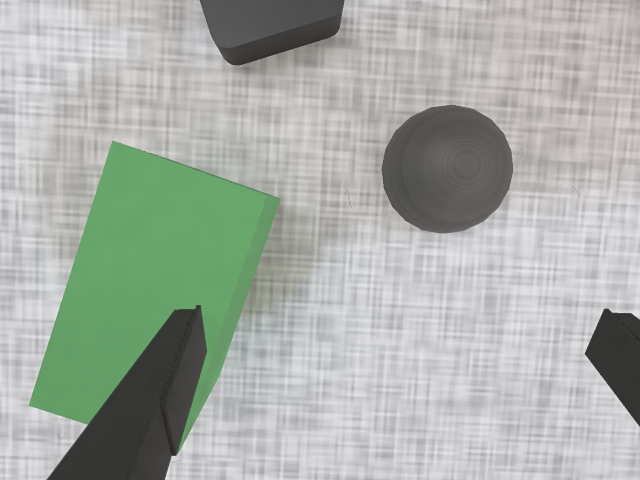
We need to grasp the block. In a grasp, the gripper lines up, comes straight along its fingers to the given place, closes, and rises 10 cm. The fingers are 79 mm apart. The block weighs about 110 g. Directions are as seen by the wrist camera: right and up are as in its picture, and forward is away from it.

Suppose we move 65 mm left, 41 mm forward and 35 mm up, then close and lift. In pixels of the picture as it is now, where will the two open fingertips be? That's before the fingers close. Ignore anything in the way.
[20, 182] and [290, 186]

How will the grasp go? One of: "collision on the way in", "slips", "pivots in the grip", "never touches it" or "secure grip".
secure grip

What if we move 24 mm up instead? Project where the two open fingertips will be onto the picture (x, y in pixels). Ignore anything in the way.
[204, 210] and [593, 215]

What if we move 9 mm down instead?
[204, 371] and [593, 373]

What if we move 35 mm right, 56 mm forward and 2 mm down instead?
[355, 300] and [592, 302]
